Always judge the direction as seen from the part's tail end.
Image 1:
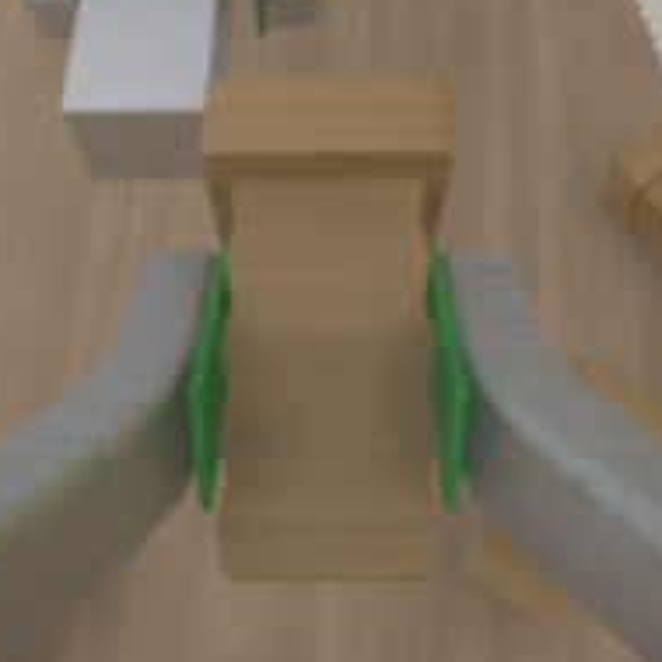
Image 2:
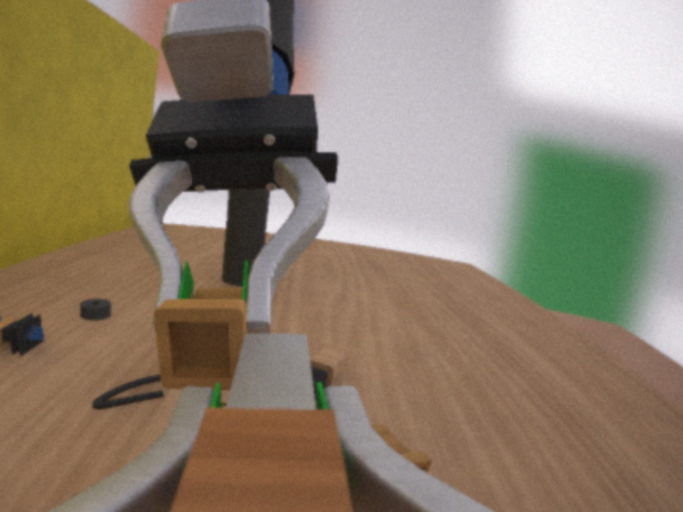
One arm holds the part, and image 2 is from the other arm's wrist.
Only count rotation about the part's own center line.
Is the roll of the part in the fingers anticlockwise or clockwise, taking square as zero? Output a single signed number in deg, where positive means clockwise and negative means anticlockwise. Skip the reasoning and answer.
0

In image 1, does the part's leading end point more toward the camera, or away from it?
Away
